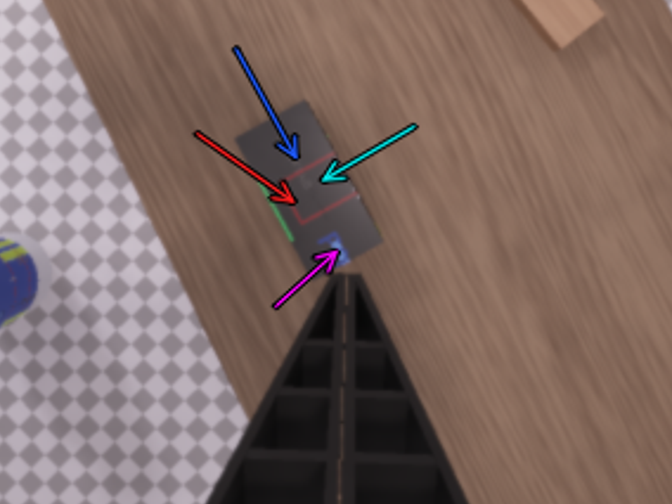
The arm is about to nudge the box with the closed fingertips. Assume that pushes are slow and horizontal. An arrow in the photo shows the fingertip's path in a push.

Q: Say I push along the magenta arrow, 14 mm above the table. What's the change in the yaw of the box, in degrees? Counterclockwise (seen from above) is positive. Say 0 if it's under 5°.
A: 21
